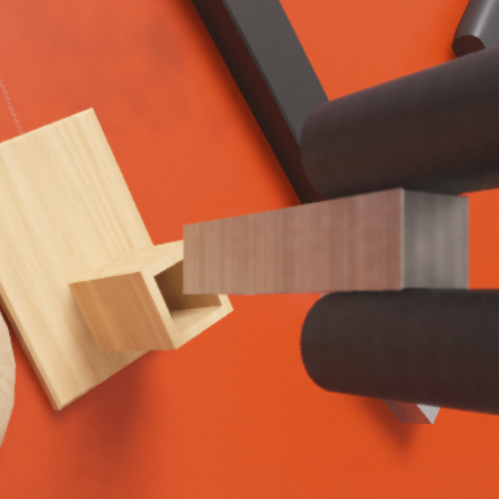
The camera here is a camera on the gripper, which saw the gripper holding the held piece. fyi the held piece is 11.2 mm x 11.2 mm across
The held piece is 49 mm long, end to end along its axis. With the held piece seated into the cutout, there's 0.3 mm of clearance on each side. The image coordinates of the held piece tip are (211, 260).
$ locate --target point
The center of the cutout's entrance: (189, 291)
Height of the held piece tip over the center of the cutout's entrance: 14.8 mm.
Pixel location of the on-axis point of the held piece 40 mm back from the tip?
(382, 245)
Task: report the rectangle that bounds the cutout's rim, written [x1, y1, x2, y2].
[152, 249, 222, 334]
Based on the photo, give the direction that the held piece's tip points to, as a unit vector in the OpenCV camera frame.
[-0.55, 0.00, 0.83]
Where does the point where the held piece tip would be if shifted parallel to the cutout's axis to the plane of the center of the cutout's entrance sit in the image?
(160, 269)
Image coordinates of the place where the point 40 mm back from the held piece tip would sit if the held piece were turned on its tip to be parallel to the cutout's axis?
(407, 228)
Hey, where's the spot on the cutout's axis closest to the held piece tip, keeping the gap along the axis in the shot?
(241, 285)
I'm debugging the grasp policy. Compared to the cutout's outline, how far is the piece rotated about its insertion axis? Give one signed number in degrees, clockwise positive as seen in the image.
26.9°
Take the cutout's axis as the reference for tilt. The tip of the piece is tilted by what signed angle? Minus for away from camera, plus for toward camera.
-7.3°
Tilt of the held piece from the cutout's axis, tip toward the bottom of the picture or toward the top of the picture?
up
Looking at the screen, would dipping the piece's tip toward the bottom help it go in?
Yes
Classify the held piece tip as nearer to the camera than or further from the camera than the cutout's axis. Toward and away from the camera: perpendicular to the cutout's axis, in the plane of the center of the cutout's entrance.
nearer
